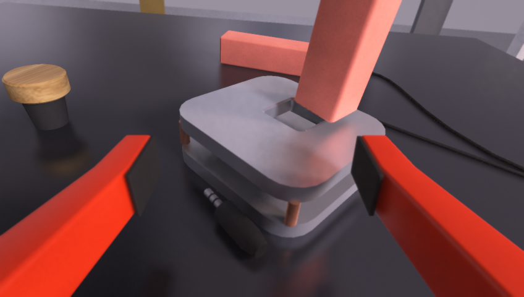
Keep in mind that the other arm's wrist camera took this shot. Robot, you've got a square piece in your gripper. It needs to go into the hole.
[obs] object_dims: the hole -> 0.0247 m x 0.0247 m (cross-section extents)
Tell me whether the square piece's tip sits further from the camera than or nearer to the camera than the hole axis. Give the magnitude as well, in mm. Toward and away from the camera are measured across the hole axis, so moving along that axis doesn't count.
further, 3.5 mm
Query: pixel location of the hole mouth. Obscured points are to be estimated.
(296, 112)
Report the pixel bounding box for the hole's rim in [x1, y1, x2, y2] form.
[262, 97, 330, 131]
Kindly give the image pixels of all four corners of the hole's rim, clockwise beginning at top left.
(262, 110), (293, 97), (330, 115), (300, 131)
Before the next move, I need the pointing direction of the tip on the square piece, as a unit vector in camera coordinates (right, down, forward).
[-0.16, 0.77, 0.61]
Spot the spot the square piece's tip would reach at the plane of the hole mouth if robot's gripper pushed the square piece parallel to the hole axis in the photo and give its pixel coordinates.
(323, 114)
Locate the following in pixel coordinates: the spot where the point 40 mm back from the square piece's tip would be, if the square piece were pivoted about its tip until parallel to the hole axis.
(344, 23)
